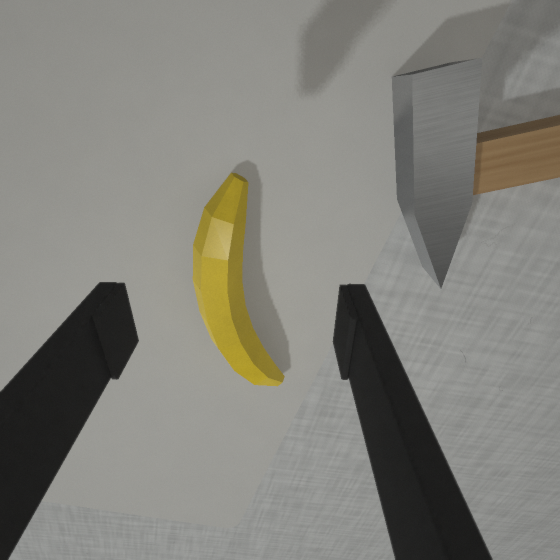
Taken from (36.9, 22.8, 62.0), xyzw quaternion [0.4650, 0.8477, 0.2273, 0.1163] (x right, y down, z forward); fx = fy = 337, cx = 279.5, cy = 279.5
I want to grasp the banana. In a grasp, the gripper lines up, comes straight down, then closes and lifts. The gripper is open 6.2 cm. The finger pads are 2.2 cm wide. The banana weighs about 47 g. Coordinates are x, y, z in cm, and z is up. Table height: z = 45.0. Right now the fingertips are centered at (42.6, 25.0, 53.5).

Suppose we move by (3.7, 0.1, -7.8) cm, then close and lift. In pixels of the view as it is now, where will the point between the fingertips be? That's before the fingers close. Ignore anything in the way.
(219, 278)

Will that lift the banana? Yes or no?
Yes
